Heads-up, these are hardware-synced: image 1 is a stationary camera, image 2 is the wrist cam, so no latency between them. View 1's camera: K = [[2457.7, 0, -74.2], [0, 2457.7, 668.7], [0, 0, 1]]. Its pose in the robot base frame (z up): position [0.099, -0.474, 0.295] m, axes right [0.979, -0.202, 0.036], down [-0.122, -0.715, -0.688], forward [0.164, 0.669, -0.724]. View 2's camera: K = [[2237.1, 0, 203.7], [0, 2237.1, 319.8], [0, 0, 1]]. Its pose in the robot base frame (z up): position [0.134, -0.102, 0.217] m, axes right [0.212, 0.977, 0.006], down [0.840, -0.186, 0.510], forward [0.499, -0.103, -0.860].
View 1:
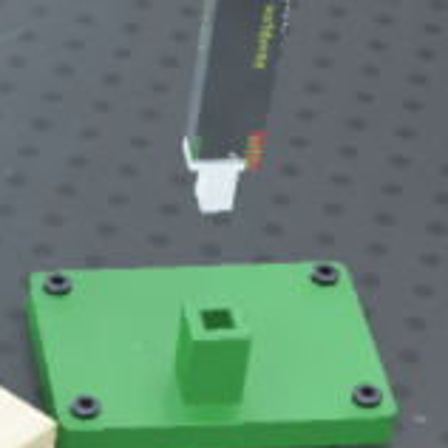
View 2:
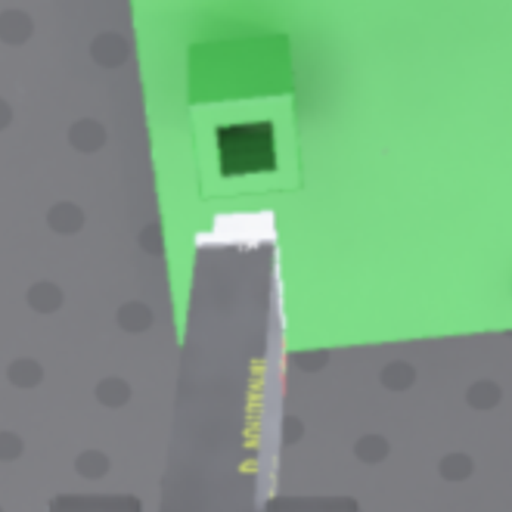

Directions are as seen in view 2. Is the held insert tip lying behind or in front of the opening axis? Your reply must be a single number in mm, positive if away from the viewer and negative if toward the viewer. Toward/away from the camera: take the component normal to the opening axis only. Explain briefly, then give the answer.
View 2: tip at (247, 238), opening at (246, 149)
View 1: tip at (213, 201), opening at (217, 319)
Let g be the gap along the axis, d the offset away from view 2's camera, and s the offset to the right in view 2
s ≈ -0.3 mm
In view 2 it looks 8.5 mm out along the axis: 0.44 g + 0.9 d = 8.5
In view 1 it looks 21.2 mm out along the axis: 0.79 g + 0.13 d + 0.6 s = 21.2
Solving: g = 27.7 mm, d = -4.1 mm
Final answer: -4.1
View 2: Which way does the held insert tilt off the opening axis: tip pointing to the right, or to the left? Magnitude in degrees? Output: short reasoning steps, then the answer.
Tip at (247, 238)
30 mm back along its center line: (230, 408)
If it were straight, that would be at (255, 407)
The difference has a component of 24.8 px to the left
At about 11.78 px/mm, that's 24.8 / 11.78 = 2.1 mm
Its rear end leans asin(2.1 / 30) = 4° that way, so its tip points to the right
Final answer: Right, 4 deg
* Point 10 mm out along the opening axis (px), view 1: (223, 277)
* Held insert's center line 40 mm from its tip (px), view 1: (243, 19)
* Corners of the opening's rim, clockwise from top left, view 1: (199, 309), (230, 308), (236, 328), (204, 329)
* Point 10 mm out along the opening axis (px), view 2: (248, 192)
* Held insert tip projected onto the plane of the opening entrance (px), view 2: (241, 114)
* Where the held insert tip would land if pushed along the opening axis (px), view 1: (196, 320)
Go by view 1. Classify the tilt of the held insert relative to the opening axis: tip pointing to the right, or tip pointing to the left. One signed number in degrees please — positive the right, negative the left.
-1
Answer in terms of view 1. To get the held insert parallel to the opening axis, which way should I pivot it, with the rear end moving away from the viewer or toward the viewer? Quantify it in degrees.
Away, 4 deg
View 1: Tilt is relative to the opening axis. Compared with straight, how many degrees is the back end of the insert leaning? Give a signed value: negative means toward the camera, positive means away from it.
-4°
